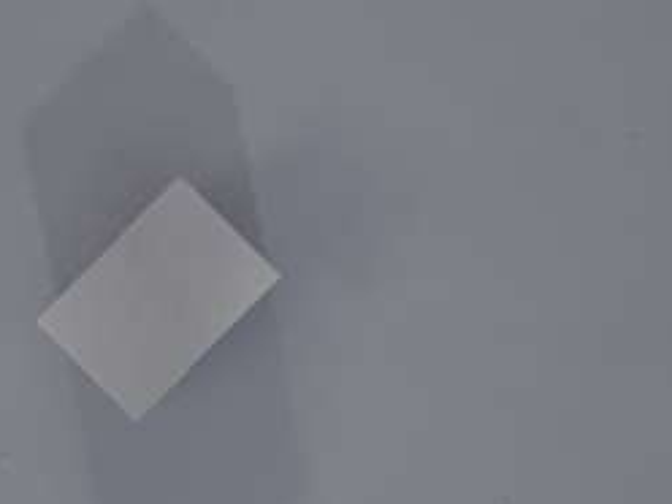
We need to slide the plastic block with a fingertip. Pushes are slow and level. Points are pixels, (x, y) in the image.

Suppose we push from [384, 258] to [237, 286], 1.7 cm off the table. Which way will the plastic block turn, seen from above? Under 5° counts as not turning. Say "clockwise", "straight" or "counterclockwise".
straight
